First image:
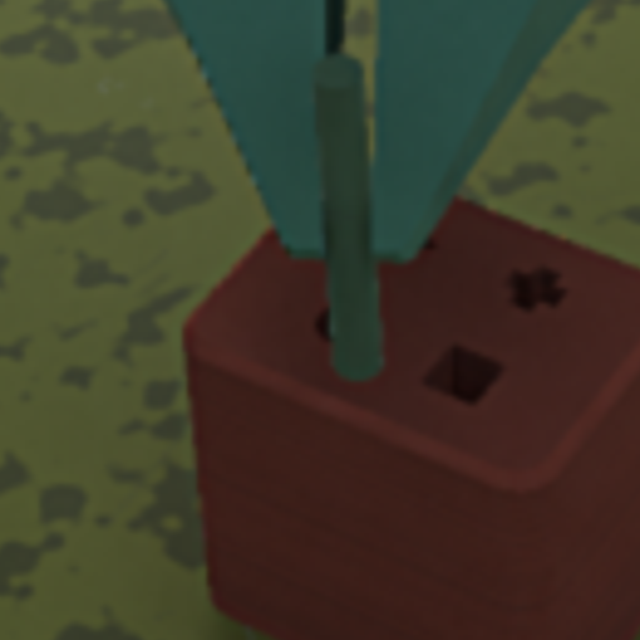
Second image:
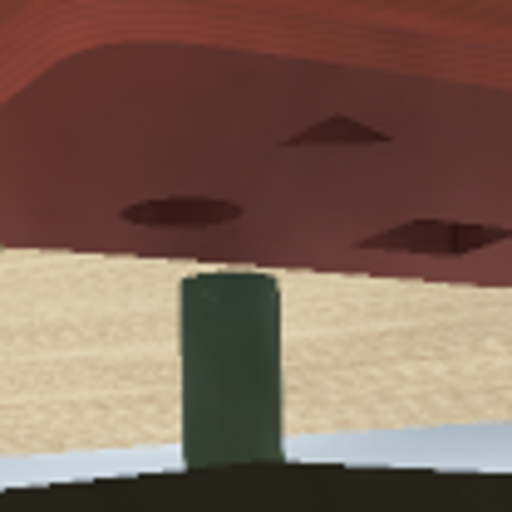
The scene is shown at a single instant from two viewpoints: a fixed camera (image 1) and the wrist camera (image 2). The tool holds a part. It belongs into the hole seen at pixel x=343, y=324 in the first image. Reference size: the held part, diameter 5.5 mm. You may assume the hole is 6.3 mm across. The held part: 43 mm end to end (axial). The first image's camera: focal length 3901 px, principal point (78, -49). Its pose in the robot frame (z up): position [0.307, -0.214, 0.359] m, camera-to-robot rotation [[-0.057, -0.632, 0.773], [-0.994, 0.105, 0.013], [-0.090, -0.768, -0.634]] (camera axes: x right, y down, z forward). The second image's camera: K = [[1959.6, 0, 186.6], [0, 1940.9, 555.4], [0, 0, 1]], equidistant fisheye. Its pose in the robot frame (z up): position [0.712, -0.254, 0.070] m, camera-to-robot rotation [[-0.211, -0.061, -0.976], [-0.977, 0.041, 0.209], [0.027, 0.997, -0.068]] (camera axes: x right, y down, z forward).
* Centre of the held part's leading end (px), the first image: (358, 363)
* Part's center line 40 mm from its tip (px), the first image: (339, 95)
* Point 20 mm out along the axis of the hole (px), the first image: (335, 195)
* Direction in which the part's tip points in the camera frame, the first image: [0.09, 0.77, 0.63]
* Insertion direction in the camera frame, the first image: [0.09, 0.77, 0.63]
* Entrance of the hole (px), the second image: (181, 213)
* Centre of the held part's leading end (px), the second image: (229, 281)
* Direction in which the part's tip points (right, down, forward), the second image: [-0.02, -1.00, 0.07]
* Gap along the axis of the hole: 2 mm
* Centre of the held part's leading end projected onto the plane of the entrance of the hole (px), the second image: (227, 246)
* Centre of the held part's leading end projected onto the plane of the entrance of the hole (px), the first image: (358, 375)
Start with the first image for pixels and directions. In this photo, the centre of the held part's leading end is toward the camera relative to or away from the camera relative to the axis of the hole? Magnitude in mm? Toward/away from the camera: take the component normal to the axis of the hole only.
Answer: Toward, 8 mm
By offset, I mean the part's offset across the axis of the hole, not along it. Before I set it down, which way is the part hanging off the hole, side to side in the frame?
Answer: Right
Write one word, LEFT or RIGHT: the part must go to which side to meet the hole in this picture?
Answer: LEFT
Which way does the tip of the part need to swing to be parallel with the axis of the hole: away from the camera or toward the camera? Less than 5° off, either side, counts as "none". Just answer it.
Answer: none
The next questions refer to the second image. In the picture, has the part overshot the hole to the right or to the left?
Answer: It has overshot to the right.
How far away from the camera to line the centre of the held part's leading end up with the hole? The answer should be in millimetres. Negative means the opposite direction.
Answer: -8
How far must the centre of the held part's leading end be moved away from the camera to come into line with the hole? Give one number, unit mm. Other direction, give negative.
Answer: -8
